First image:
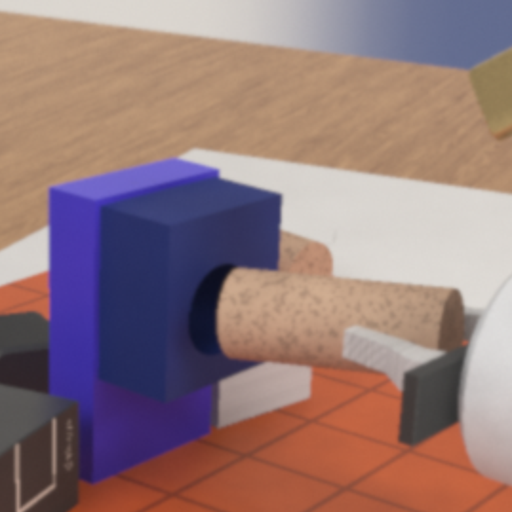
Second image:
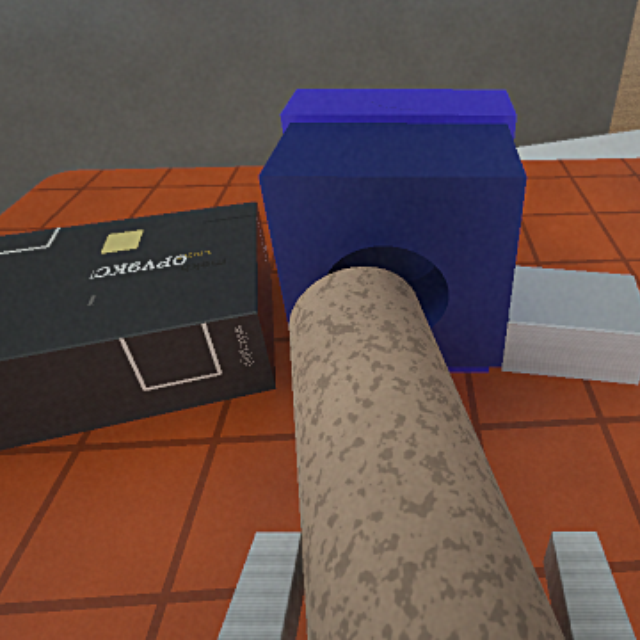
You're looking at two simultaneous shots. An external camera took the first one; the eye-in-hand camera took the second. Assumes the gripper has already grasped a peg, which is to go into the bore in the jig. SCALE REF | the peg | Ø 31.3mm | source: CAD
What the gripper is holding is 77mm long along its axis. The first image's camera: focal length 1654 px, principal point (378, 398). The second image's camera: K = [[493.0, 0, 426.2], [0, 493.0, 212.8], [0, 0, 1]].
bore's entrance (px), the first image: (219, 309)
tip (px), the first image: (236, 313)
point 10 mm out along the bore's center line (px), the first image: (241, 316)
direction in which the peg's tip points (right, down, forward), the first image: [-0.95, -0.11, 0.31]
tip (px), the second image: (356, 321)
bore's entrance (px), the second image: (386, 296)
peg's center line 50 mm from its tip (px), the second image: (405, 527)
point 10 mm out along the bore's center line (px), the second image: (383, 324)
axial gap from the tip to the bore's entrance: 13 mm
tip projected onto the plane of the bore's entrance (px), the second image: (361, 286)
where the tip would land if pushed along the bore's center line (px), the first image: (208, 304)
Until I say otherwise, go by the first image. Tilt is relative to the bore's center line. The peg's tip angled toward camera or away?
toward
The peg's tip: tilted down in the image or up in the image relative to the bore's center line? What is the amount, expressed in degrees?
down, 11°
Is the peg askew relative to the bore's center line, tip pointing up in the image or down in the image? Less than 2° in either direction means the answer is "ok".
down
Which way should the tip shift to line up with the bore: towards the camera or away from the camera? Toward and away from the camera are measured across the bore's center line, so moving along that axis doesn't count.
away
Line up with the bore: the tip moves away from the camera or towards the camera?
away
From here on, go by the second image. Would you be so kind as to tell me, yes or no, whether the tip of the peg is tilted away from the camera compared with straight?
Yes
